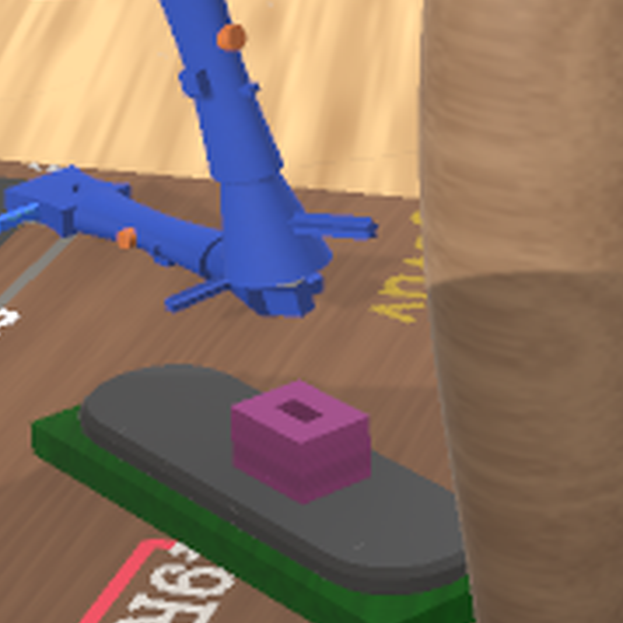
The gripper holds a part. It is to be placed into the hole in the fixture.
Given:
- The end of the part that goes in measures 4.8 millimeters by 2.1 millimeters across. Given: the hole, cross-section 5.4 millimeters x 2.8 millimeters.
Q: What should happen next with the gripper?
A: Swing the part's upper end 14 deg to the right, pivoting on its lower end. Turn it 9 deg clockwise, as seen from its upper end. Shift the part 14 mm away from the viewer. Then push it straight in.

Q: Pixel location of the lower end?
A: [292, 311]

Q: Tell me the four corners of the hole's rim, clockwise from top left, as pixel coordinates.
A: [274, 406], [294, 399], [325, 415], [305, 423]

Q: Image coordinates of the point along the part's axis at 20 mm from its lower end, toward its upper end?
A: [236, 135]

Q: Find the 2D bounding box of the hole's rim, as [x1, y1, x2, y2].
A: [274, 399, 325, 423]

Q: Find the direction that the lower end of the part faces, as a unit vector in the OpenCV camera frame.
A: [0.26, 0.90, 0.35]

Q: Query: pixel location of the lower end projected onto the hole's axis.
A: [293, 258]

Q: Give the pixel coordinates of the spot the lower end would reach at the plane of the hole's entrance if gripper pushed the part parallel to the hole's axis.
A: [298, 469]
